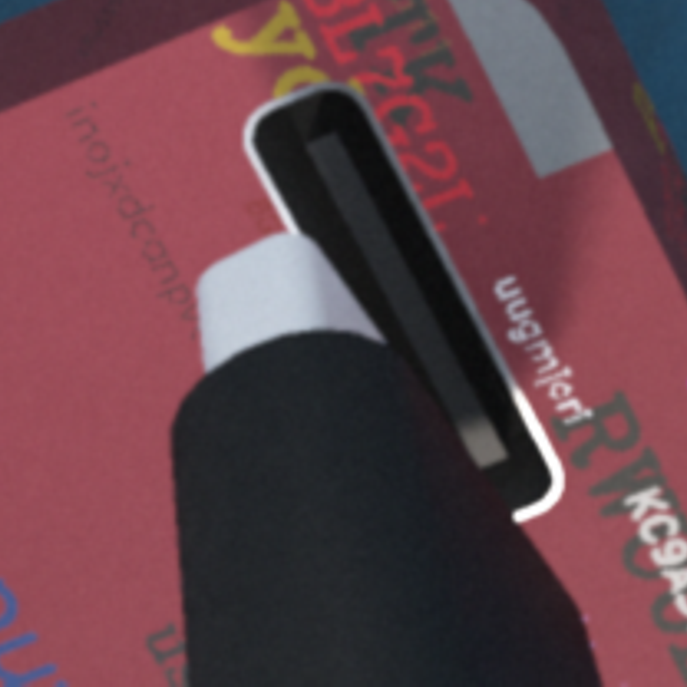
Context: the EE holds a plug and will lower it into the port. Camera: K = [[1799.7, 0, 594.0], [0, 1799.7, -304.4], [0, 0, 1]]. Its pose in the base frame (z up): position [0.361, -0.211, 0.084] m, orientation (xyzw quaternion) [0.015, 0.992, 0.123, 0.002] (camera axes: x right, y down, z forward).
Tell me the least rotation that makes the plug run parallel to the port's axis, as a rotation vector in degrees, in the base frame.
[13, 15, 0]

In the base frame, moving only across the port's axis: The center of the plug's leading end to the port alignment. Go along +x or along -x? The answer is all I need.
-x

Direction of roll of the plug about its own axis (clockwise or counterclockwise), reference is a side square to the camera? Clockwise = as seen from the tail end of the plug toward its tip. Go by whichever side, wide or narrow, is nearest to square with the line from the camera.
counterclockwise

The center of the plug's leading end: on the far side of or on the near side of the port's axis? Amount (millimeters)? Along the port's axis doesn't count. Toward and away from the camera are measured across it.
far side, 1 mm

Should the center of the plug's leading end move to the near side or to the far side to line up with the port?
near side

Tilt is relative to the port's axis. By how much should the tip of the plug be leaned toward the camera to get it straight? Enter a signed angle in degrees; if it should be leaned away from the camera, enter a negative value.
-9.3°

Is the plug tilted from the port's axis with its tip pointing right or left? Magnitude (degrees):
left, 17.2°

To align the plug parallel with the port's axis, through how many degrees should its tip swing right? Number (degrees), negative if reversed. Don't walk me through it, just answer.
17.2

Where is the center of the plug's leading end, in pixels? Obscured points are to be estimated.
[368, 418]

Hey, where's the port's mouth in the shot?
[407, 313]

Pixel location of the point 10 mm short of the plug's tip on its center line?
[404, 602]

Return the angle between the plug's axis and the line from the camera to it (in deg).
48.2°

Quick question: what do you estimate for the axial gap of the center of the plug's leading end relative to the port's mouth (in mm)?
7 mm

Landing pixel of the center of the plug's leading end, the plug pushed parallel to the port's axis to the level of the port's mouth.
[385, 328]

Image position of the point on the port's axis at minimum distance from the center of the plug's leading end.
[391, 402]
